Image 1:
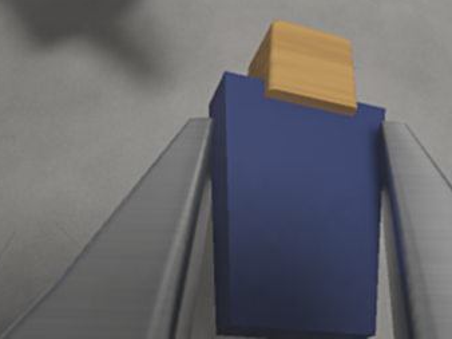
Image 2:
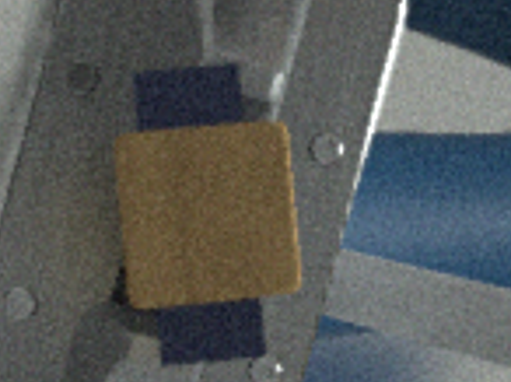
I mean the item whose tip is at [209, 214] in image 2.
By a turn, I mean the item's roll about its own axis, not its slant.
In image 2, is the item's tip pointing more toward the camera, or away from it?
Toward
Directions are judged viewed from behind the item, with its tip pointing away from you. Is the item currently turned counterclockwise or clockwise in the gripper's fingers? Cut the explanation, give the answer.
Clockwise
